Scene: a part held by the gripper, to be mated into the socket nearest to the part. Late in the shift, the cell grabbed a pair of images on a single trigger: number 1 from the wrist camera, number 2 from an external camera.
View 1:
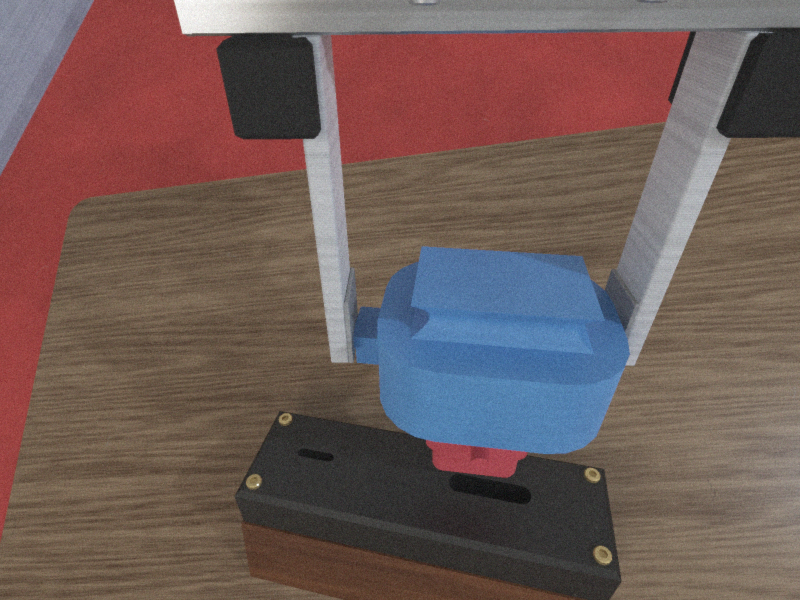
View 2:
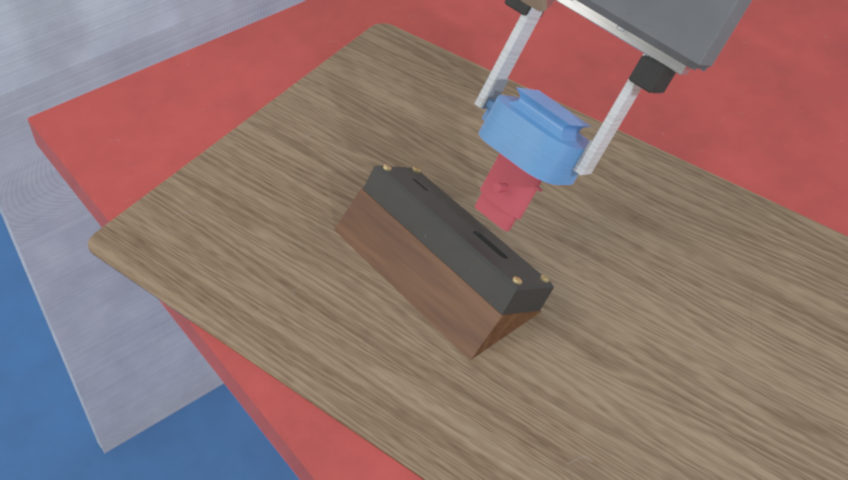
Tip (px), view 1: [472, 466]
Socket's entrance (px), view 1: [489, 488]
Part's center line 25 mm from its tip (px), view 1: [480, 418]
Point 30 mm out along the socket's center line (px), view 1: [500, 435]
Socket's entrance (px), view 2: [490, 244]
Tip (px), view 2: [491, 218]
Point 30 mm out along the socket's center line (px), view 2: [514, 202]
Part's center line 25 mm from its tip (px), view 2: [511, 183]
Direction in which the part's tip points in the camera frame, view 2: [-0.44, 0.82, 0.37]
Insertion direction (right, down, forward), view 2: [-0.44, 0.82, 0.37]
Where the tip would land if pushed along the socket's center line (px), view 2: [480, 238]
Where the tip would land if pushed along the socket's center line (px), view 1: [469, 489]
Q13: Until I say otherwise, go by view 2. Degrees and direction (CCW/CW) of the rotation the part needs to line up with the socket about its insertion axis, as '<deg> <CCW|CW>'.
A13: 4.7 CW
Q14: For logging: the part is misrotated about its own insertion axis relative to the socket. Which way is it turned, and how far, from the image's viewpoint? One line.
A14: counterclockwise 4.7 degrees
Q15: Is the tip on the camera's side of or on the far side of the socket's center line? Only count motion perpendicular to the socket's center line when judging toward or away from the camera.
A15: Far side
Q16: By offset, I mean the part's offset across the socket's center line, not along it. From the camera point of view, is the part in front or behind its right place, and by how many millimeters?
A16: Behind, 2.1 mm
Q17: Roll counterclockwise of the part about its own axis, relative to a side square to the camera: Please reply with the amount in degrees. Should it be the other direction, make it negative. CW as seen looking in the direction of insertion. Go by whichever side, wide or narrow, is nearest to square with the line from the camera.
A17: -26.2
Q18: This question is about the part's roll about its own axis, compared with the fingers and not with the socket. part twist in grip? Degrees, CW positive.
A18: +6.5°
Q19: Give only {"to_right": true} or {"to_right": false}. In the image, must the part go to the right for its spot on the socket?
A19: {"to_right": true}
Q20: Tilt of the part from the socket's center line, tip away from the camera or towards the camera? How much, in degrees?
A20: 0.0°
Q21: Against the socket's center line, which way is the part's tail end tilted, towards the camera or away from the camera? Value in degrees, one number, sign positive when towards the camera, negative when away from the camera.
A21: 0.0
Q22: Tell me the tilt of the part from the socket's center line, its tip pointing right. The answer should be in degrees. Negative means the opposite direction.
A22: 0.0
